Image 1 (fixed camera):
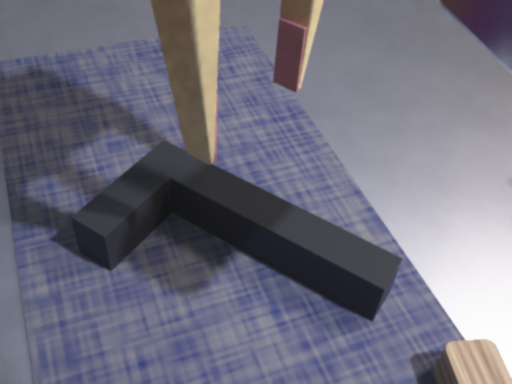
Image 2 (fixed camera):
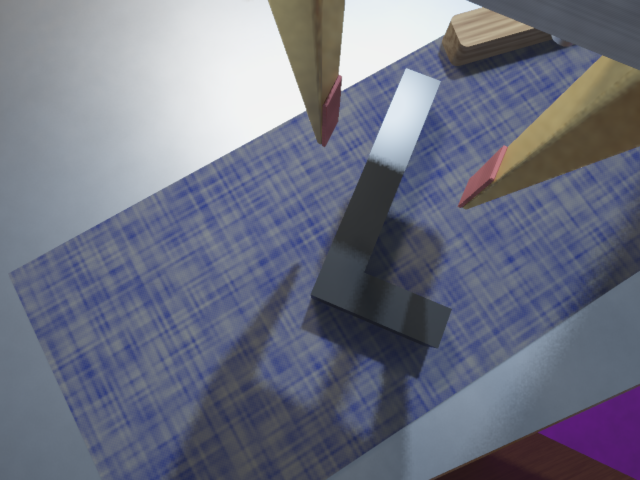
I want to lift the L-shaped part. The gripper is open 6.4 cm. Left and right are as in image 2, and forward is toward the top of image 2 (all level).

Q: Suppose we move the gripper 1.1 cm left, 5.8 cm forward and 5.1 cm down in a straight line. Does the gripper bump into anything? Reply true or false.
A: false
